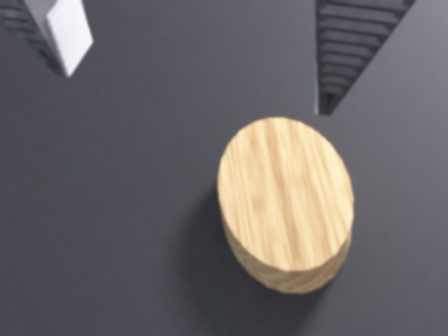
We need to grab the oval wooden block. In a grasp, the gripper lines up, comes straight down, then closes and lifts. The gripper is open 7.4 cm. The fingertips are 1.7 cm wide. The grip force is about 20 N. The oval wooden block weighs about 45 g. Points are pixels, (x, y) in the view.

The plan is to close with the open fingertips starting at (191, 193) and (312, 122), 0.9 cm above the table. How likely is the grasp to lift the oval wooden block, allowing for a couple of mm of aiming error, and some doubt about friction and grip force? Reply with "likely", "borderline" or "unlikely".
borderline
